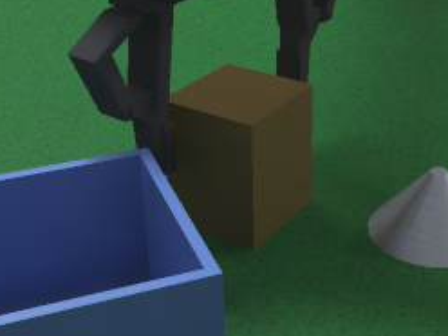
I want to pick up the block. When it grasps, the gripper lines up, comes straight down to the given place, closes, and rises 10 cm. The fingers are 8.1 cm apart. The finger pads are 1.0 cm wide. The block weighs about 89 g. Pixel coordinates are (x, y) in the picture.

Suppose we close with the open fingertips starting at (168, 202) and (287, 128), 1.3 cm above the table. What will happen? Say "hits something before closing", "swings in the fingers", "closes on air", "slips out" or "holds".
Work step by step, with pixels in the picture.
Way in: clear.
The fingers overlap it by 4.1 cm from their tips.
Width at the pads: 4.3 cm
Once gripped, the pads press on it head-on.
Weight: about 89 g
Center of mass: (239, 153), 1.4 cm horizontally from the middle of where it's gripped
The pads can hold that.
Answer: holds
